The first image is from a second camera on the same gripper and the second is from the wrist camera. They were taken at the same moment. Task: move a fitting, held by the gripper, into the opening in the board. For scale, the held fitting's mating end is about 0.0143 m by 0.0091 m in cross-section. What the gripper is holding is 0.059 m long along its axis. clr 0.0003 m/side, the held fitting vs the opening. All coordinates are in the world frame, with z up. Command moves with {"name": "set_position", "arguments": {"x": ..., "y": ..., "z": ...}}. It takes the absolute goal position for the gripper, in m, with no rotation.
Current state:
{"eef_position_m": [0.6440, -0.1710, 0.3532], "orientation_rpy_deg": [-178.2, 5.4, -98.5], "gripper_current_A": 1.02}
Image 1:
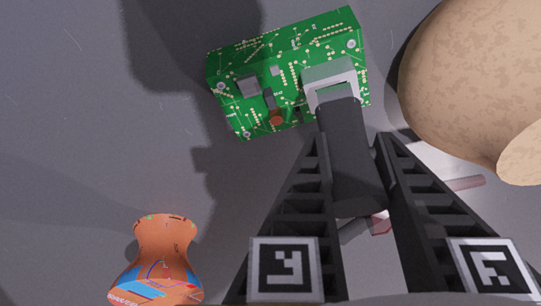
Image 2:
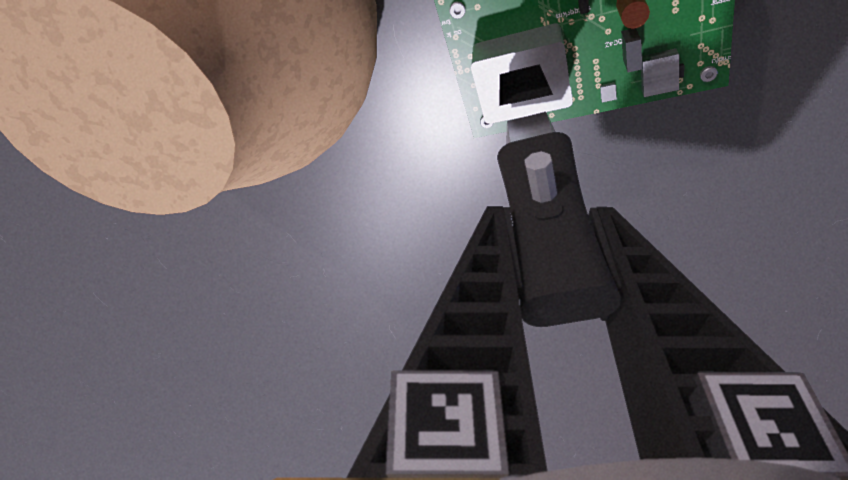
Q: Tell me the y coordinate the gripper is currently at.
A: -0.1710 m
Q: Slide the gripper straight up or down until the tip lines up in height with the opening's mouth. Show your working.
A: Now at [0.6440, -0.1710, 0.3532]
Move by [0.0000, 0.0000, -0.0096]
x: 0.6440 + 0.0000 = 0.6440
y: -0.1710 + 0.0000 = -0.1710
z: 0.3532 - 0.0096 = 0.3436
Final answer: {"name": "set_position", "arguments": {"x": 0.6440, "y": -0.1710, "z": 0.3436}}
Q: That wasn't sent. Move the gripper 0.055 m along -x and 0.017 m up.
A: {"name": "set_position", "arguments": {"x": 0.5890, "y": -0.1710, "z": 0.3702}}
